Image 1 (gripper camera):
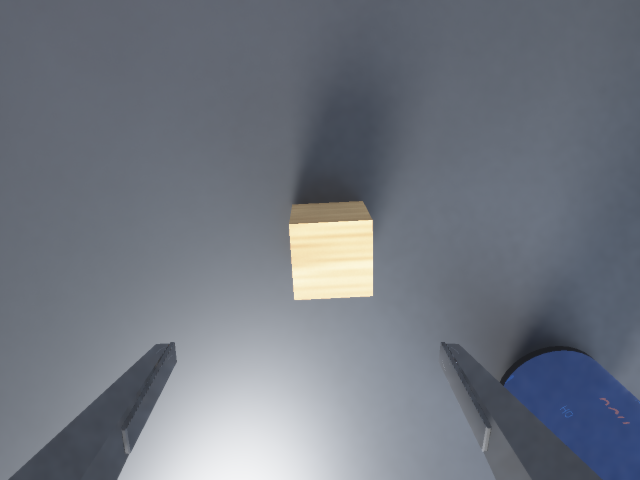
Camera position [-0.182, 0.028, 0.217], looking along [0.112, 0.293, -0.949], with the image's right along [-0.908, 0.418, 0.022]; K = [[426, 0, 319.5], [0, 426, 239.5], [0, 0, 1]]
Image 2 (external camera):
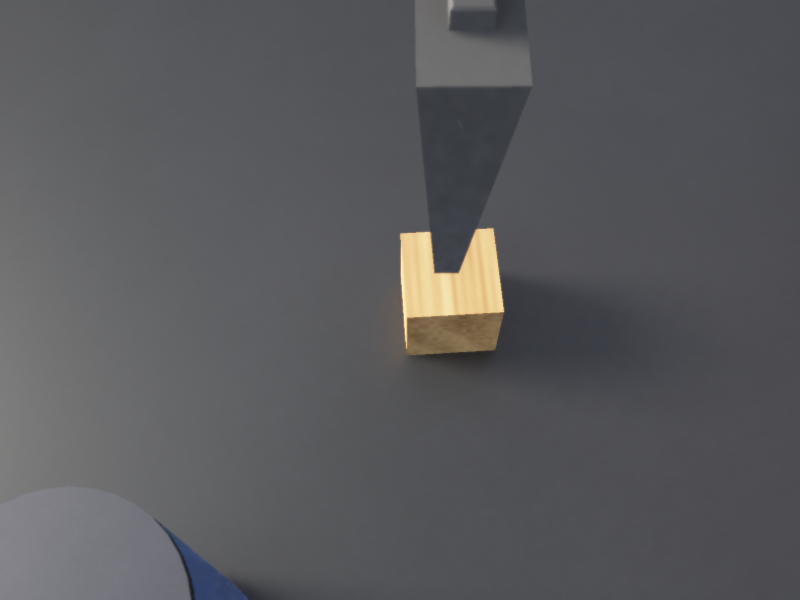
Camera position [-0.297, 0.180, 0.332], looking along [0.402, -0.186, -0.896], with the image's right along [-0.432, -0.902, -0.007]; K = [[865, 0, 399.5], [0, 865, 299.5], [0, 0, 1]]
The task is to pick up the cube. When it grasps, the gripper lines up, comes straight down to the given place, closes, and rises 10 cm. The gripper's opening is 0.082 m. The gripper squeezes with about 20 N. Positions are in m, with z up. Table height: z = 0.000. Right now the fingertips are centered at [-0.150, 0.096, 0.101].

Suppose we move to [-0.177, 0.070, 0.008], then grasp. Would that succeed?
No.
